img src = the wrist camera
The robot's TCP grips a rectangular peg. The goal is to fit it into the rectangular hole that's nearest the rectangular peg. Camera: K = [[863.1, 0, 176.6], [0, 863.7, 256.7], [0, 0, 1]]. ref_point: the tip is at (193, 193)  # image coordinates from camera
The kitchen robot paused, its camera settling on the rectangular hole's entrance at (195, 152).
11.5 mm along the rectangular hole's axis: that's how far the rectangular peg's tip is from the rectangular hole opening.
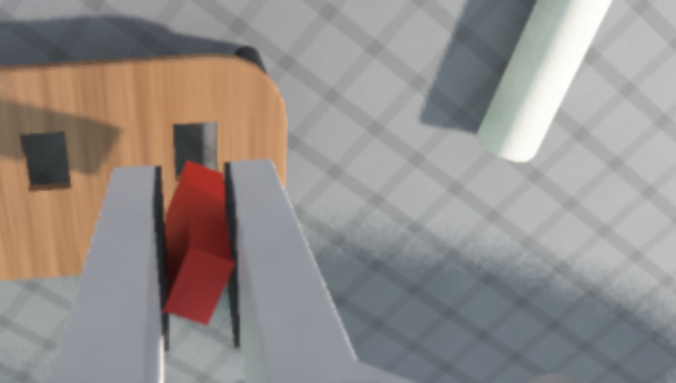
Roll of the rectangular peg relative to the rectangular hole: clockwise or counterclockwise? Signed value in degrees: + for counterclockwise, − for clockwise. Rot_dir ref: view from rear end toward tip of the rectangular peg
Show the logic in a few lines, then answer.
Across its tip, its midline runs from (176, 187) to (211, 199)
Matched to the rectangular hole, that would run from (175, 194) to (212, 192)
So it's rolled about 23° clockwise
=> -23
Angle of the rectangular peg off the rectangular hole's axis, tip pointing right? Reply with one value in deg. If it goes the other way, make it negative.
+2
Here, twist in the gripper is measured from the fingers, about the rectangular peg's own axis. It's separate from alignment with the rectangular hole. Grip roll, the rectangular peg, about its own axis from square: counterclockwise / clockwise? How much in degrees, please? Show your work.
Across its tip, its midline runs from (176, 187) to (211, 199)
Square in the fingers, that would run from (175, 194) to (212, 192)
So it's rolled about 23° clockwise
=> 23 degrees clockwise
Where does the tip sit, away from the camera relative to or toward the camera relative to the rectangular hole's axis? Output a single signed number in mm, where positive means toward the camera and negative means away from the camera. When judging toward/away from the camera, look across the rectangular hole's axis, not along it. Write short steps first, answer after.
Tip at (193, 193), rectangular hole at (195, 152)
Gap along the axis ≈ 11.5 mm
Pushed straight in, it lands at (188, 160)
Its miss has a component of 7.1 px away from the camera
Scale that way ≈ 5.12 px/mm
Offset = 7.1 / 5.12 = 1.4 mm
=> -1.4
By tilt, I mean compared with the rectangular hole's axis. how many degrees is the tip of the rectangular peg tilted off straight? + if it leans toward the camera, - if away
-9°
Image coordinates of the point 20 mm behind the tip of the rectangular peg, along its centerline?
(196, 243)
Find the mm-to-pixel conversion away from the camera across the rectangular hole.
5.1
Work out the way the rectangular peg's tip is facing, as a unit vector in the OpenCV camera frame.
[0.00, -0.42, 0.91]
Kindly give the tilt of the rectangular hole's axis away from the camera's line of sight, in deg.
27
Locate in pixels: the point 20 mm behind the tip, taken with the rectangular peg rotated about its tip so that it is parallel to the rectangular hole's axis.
(205, 261)
